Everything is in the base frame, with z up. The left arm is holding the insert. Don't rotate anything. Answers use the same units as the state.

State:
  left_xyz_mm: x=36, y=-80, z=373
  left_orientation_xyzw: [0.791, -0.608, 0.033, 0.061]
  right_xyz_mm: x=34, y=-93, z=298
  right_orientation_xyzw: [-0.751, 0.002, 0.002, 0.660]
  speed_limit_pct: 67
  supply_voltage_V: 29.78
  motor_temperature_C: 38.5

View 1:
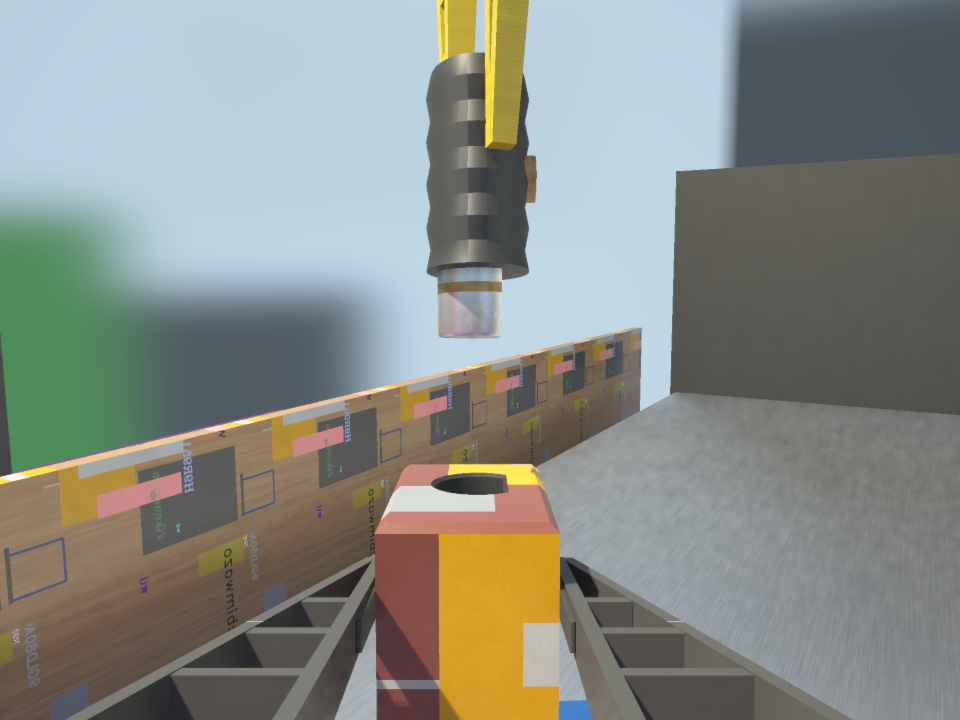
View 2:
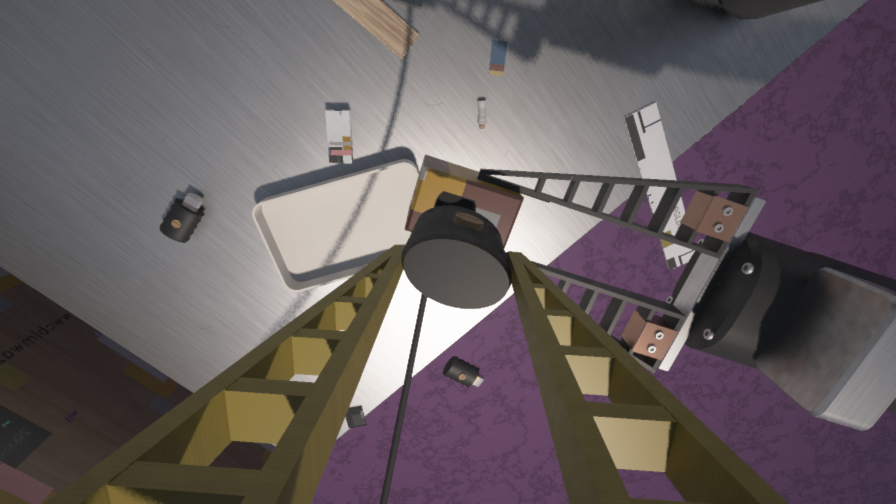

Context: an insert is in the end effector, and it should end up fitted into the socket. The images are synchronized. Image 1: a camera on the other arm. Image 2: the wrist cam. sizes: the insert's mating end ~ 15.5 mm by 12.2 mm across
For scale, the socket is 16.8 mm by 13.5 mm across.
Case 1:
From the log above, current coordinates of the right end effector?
x=34, y=-93, z=298
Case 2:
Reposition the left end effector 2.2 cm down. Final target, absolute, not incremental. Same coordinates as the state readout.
x=36, y=-80, z=351
